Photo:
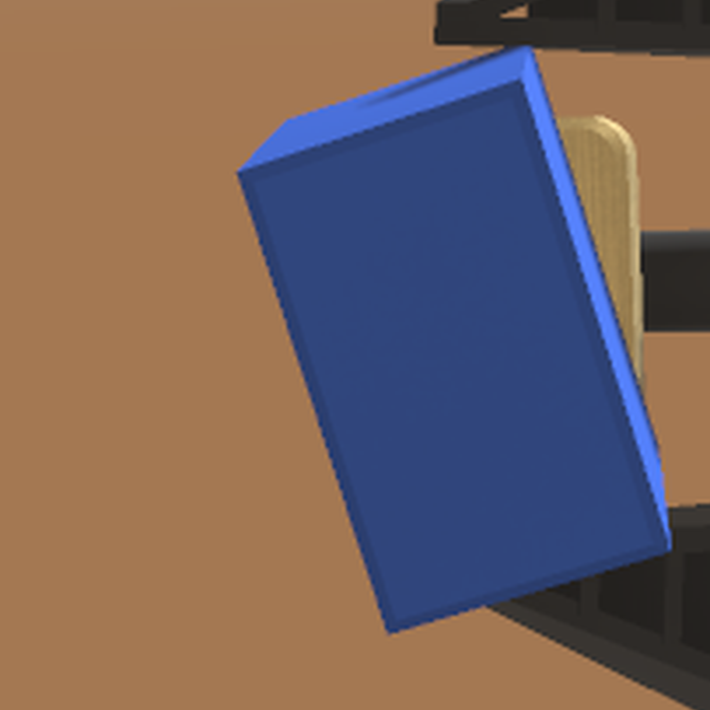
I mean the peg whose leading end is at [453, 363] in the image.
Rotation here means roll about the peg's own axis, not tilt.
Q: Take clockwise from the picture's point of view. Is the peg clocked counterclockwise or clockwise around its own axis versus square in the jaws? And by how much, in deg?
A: counterclockwise, 19 degrees
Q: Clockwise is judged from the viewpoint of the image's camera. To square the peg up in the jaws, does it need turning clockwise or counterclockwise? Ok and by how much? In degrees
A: clockwise, 19 degrees
